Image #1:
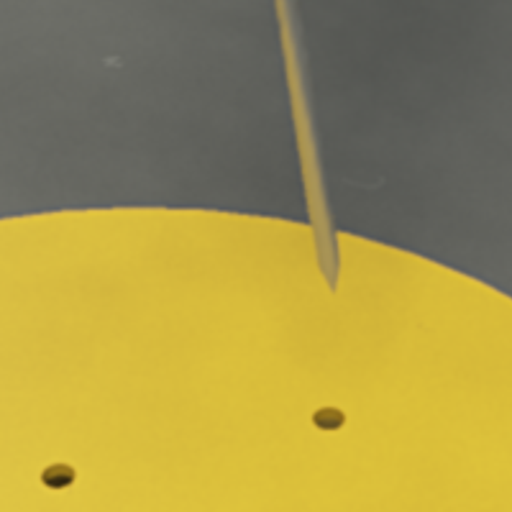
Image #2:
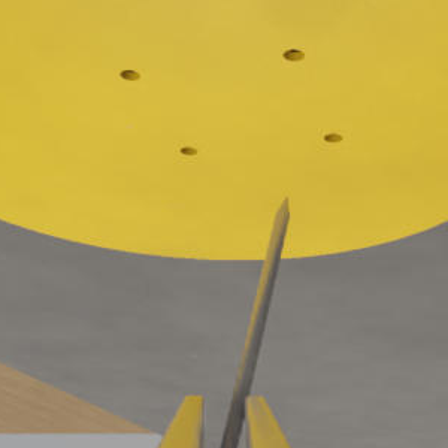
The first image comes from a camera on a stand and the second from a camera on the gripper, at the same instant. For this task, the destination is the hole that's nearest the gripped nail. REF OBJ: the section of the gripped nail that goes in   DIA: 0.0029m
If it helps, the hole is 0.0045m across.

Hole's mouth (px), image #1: (328, 418)
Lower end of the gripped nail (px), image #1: (333, 291)
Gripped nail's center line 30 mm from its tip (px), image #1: (300, 84)
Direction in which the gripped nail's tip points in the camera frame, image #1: [0.10, 0.87, 0.49]
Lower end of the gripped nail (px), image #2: (286, 197)
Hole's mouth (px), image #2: (293, 55)
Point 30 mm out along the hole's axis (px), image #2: (287, 187)
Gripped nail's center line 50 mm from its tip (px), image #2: (231, 438)
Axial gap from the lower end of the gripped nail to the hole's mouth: 29.2 mm
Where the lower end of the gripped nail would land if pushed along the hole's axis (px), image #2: (292, 72)
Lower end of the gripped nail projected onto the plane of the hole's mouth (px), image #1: (329, 454)

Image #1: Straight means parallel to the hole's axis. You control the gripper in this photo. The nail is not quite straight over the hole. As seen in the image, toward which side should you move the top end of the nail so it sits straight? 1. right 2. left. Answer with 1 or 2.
1

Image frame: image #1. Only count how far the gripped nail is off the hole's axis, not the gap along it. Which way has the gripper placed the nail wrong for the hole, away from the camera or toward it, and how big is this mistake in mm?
Toward the camera, 6.6 mm.

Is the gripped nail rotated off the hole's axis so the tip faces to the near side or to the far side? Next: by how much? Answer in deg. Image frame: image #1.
Near side, 8 degrees

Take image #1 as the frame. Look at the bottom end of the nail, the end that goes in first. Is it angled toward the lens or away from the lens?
toward

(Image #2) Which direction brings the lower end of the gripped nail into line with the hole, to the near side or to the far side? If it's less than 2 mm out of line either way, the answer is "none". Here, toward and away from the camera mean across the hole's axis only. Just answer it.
Near side

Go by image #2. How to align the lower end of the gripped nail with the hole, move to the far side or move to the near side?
Near side
